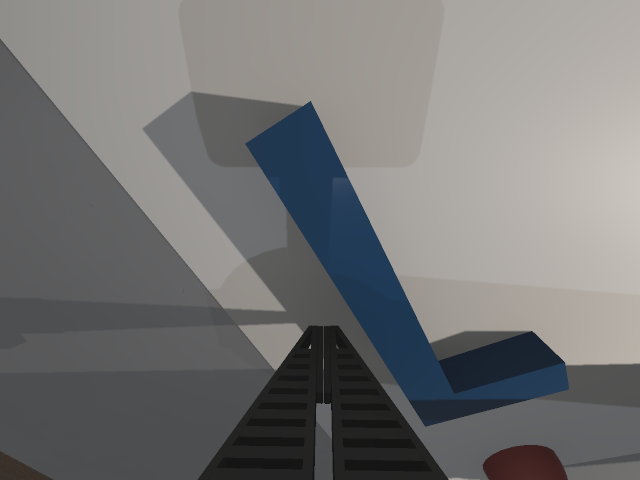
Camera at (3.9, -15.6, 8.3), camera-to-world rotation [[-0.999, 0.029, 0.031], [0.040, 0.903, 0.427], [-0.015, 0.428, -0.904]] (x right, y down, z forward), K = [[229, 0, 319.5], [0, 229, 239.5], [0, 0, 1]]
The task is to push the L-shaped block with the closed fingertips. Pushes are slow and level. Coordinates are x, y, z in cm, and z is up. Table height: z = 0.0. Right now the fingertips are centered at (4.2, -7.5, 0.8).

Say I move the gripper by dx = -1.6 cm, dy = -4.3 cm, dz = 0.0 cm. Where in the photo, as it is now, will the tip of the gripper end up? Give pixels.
(363, 243)

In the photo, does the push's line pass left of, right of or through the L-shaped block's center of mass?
Left of it

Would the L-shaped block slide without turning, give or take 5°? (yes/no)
no
